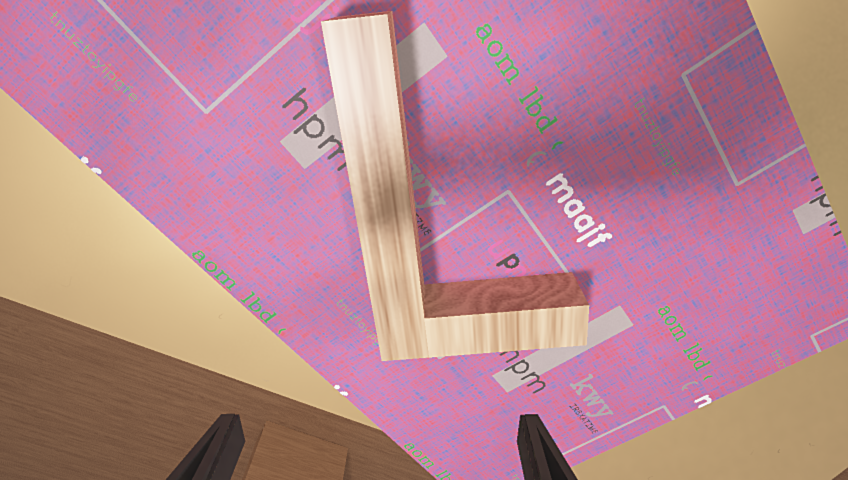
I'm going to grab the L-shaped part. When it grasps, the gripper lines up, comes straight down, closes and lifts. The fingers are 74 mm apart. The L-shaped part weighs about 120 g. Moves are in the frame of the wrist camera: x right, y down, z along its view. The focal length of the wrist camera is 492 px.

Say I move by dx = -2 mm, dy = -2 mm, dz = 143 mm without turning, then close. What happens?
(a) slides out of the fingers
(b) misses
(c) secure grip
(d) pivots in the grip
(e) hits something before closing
e

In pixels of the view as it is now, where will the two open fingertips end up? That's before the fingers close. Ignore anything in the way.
(333, 325) and (465, 326)

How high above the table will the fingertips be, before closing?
10 mm
